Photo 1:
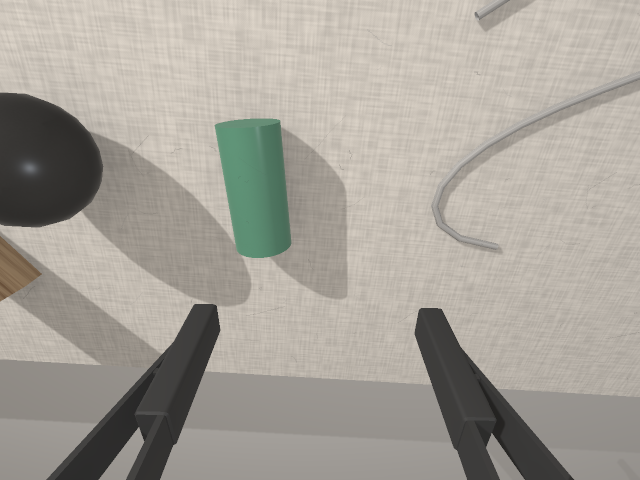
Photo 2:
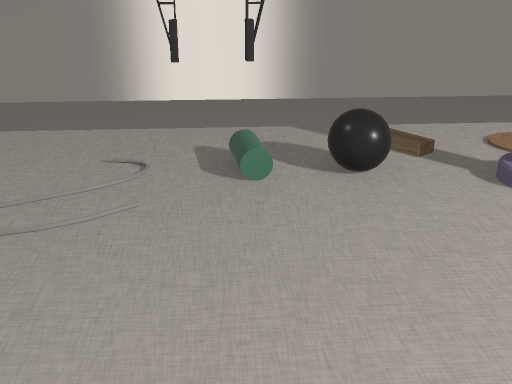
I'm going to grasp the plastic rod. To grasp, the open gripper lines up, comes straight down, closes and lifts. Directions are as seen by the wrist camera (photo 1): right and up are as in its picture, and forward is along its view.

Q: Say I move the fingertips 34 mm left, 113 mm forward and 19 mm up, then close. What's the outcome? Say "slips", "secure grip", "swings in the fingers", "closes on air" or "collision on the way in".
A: closes on air

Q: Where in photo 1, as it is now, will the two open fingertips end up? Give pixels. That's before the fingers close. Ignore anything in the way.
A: (217, 252) and (320, 254)

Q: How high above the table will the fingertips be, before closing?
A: 9 mm

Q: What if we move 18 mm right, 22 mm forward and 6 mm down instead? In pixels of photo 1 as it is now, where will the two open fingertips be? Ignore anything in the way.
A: (278, 320) and (444, 323)

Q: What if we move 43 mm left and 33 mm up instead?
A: (100, 225) and (297, 228)
